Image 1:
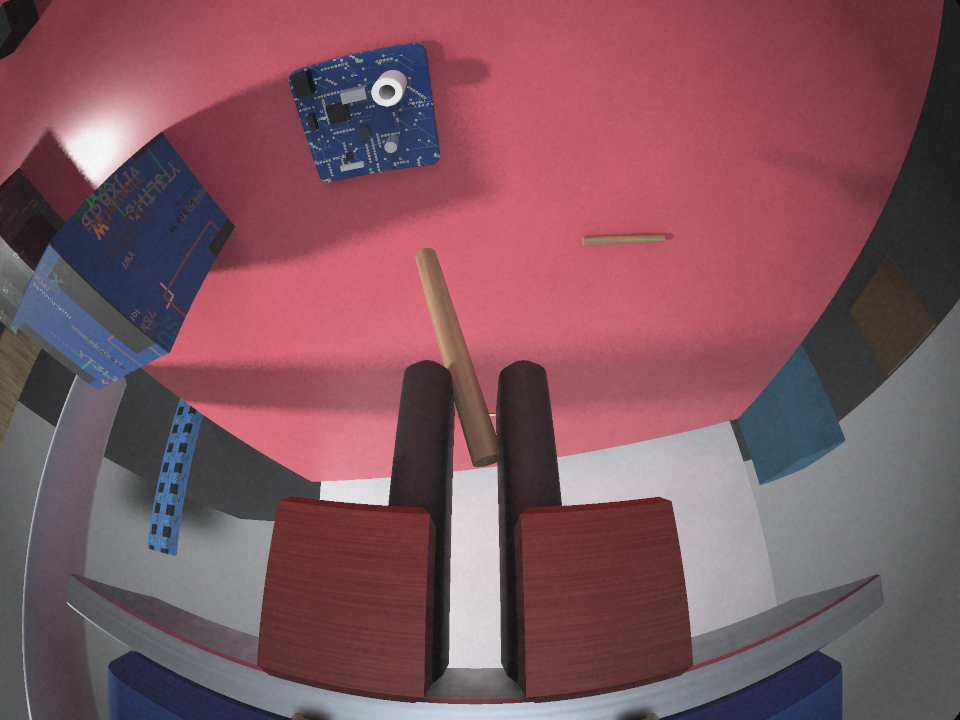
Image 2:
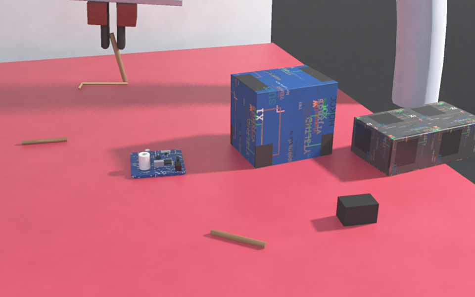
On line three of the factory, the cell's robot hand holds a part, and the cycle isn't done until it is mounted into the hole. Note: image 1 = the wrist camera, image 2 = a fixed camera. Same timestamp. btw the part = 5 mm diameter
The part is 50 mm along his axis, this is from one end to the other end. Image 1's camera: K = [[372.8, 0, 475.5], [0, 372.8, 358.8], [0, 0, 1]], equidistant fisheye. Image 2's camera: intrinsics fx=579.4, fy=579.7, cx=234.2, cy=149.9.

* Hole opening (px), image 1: (387, 92)
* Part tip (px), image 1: (425, 256)
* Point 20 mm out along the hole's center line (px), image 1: (379, 107)
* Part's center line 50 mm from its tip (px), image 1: (487, 459)
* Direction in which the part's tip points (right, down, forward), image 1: [-0.27, -0.80, 0.54]
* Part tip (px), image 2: (125, 81)
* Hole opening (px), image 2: (143, 154)
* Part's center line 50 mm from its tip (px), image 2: (111, 33)
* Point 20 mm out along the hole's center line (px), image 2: (142, 136)
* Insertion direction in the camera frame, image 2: [-0.01, 0.91, 0.42]
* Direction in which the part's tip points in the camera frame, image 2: [0.20, 0.88, 0.43]
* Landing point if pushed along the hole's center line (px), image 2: (130, 145)
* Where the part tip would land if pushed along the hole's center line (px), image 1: (432, 141)
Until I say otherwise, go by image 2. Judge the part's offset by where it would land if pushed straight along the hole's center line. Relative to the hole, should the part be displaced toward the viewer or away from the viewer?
Toward the viewer
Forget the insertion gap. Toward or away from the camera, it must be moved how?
Toward the camera
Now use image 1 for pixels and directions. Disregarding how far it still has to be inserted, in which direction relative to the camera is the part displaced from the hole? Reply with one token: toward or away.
away
